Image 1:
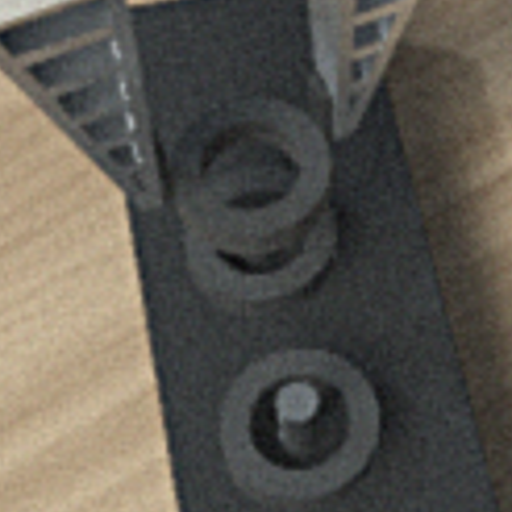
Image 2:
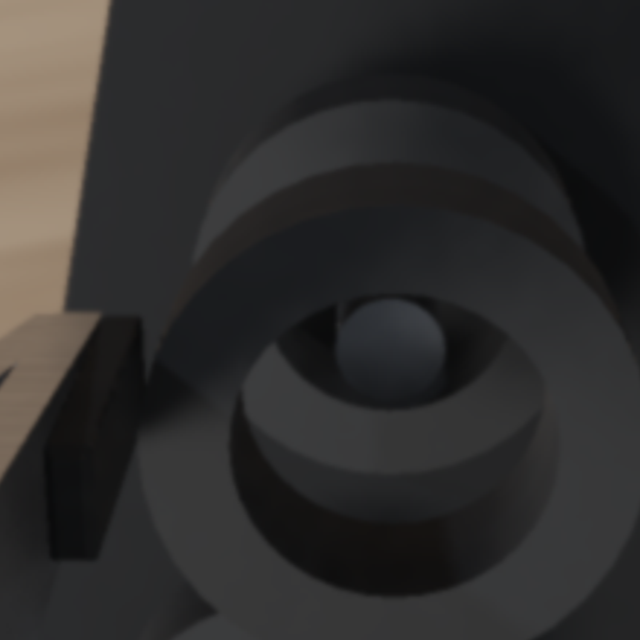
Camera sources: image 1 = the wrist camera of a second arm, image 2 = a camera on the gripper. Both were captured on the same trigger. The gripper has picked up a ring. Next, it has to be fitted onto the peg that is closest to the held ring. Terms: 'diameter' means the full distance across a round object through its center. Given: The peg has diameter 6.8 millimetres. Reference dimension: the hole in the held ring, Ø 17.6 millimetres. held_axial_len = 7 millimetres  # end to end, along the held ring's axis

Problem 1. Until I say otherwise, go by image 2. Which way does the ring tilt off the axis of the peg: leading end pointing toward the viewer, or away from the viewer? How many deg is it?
0 degrees
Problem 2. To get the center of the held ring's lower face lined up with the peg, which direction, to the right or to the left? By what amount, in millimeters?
0 mm
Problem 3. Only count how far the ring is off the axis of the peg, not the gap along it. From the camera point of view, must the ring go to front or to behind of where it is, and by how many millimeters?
To behind, 1 mm
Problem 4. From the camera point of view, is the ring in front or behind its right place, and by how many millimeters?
In front, 1 mm
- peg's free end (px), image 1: (256, 208)
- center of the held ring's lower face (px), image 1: (253, 185)
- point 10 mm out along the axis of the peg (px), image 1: (252, 180)
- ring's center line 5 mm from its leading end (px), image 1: (251, 171)
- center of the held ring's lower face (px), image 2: (393, 385)
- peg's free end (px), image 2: (390, 350)
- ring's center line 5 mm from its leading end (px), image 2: (394, 427)
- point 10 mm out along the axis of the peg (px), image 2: (390, 429)
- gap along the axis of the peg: 7 mm
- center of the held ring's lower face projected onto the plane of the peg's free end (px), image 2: (393, 336)
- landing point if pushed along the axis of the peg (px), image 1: (255, 203)
